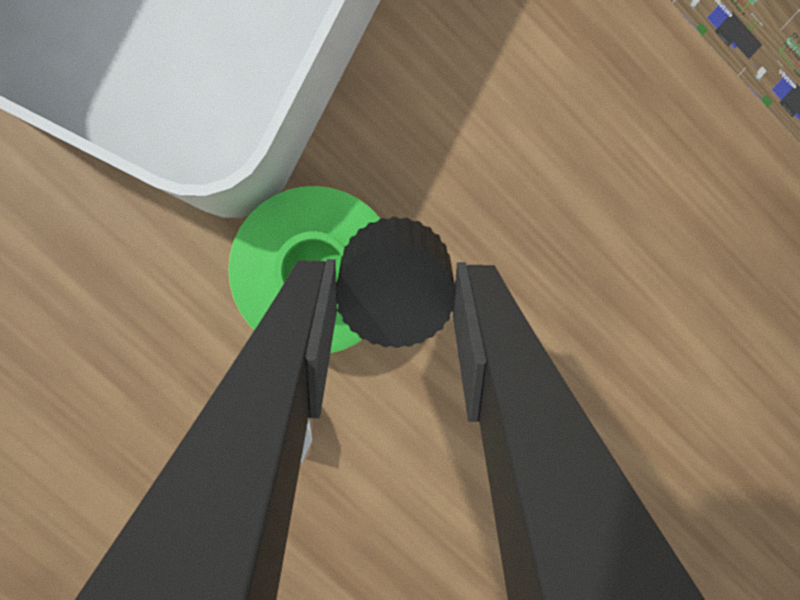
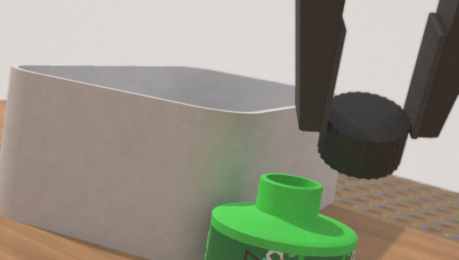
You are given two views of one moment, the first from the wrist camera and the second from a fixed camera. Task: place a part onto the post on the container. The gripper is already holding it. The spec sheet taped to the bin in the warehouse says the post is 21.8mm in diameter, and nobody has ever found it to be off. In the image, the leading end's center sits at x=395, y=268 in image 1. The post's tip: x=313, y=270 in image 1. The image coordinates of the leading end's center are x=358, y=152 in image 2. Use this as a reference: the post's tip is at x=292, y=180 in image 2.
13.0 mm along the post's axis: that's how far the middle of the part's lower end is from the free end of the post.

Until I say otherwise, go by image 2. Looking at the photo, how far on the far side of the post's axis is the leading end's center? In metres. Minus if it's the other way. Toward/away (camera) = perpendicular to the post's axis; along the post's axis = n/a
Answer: +0.0058
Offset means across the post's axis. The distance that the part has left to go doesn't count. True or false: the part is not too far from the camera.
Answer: False
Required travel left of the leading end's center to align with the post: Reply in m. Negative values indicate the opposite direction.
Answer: +0.0207
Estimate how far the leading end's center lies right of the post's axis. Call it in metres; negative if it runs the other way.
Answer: +0.0207
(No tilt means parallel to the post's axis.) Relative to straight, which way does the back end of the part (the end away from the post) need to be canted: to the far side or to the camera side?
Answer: Far side
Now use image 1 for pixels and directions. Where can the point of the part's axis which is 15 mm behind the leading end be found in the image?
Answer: x=395, y=297
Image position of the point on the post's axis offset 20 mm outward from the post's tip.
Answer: x=311, y=270
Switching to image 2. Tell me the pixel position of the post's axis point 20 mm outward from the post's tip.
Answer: x=302, y=123
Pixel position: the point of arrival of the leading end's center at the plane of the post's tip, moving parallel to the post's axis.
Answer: x=352, y=188
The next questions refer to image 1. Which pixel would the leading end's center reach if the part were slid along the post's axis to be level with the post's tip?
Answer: x=390, y=268
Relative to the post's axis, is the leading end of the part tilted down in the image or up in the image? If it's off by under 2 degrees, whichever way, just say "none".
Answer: up
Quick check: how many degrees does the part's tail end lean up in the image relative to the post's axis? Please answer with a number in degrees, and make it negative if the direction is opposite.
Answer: -28
